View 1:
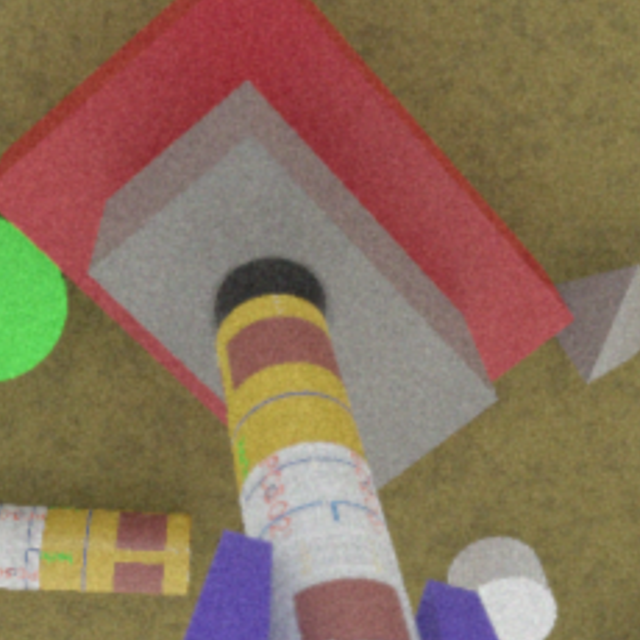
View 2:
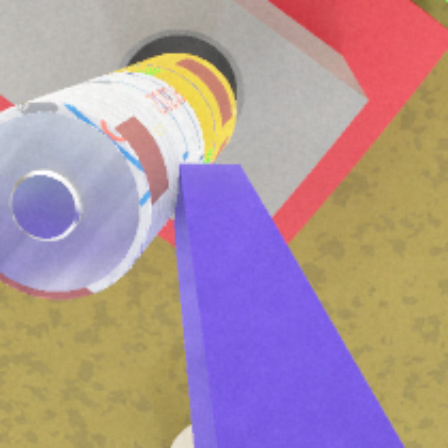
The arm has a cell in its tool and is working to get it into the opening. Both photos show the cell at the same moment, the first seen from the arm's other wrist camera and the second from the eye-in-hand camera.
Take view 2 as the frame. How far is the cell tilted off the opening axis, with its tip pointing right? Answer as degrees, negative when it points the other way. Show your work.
Tip at (177, 111)
50 mm back along its center line: (92, 172)
If it were straight, that would be at (158, 245)
The difference has a component of 75.8 px left
At about 9.74 px/mm, that's 75.8 / 9.74 = 7.8 mm
Its tail end leans asin(7.8 / 50) = 9° that way, so its tip points right
=> +9
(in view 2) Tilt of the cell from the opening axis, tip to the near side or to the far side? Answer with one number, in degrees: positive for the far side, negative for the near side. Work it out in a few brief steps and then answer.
Tip at (177, 111)
50 mm back along its center line: (92, 172)
If it were straight, that would be at (158, 245)
The difference has a component of 59.0 px to the near side
At about 8.8 px/mm, that's 59.0 / 8.8 = 6.7 mm
Its tail end leans asin(6.7 / 50) = 8° that way, so its tip points to the far side
=> +8
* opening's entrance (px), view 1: (270, 311)
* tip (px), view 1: (272, 339)
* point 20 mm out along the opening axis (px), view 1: (275, 370)
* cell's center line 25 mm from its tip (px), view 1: (296, 447)
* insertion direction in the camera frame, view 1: [-0.07, -0.36, 0.93]
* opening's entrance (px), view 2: (178, 93)
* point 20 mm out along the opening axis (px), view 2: (173, 130)
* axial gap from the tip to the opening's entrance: 10.1 mm
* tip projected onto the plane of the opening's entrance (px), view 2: (179, 94)
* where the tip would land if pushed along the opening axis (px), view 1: (269, 310)
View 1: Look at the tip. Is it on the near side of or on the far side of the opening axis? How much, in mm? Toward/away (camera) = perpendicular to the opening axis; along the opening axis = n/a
0.2 mm to the near side
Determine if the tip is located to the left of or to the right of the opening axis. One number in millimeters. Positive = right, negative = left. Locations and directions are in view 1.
-0.2
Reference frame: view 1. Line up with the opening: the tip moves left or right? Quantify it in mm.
0.2 mm right
